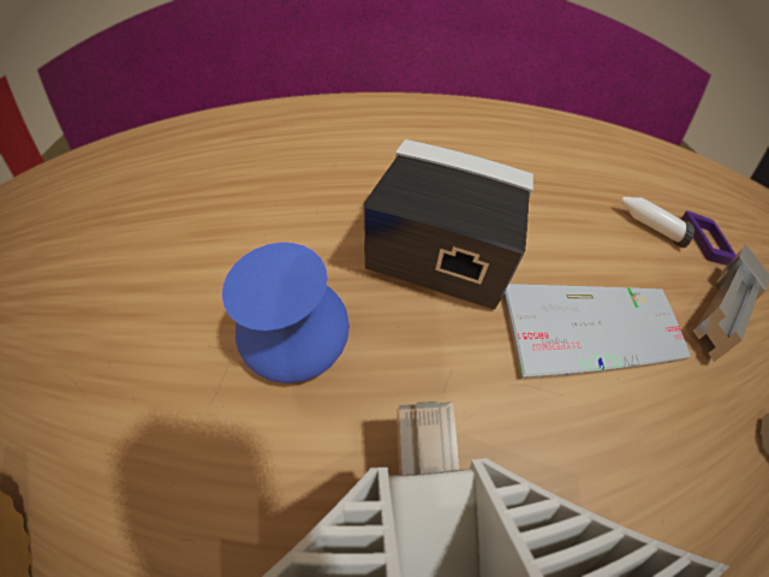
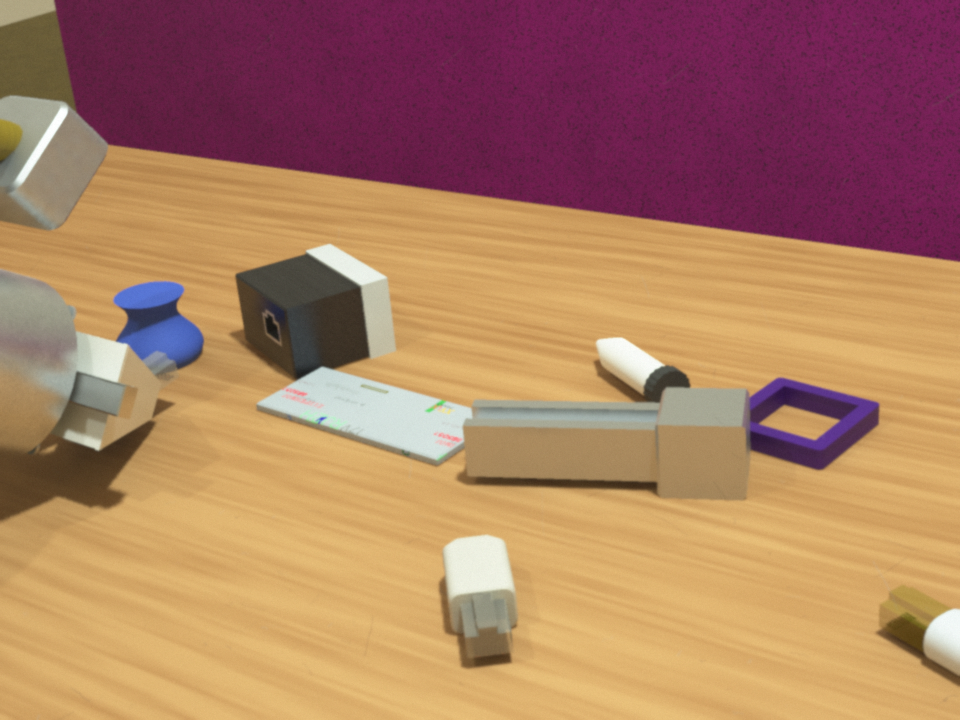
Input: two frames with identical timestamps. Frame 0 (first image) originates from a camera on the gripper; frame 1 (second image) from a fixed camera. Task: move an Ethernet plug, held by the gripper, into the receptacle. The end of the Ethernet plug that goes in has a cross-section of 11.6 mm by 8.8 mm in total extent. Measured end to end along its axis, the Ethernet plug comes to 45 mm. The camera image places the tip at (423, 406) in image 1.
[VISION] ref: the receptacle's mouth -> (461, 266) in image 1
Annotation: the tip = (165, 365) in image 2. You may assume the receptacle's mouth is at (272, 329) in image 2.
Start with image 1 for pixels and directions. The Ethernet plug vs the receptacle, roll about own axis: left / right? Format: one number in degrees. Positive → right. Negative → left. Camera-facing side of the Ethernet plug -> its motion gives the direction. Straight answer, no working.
+2.3
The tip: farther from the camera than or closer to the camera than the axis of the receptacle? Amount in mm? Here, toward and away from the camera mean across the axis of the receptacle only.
1 mm farther
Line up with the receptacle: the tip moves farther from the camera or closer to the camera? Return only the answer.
Closer
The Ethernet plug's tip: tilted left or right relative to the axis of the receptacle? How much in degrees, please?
23.2 degrees left
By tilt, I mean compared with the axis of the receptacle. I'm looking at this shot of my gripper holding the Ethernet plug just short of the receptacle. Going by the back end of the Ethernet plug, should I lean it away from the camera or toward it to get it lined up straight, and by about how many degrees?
Toward the camera, 7.4°
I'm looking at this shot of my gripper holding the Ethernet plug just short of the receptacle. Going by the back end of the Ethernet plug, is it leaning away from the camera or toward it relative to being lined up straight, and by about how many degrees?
Away from the camera, 7.4°
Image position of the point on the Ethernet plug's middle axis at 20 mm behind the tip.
(429, 495)
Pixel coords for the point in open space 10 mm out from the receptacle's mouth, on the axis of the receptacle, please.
(453, 293)
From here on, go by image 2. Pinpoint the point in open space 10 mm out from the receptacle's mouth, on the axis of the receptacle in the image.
(246, 336)
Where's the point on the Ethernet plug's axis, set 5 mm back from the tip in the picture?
(155, 372)
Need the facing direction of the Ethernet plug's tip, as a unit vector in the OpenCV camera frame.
[0.56, -0.48, 0.67]
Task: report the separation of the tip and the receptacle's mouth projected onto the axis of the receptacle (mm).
42
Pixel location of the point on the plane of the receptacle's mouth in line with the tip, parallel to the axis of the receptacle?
(274, 332)
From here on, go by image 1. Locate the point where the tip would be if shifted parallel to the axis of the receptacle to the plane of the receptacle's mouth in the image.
(466, 270)
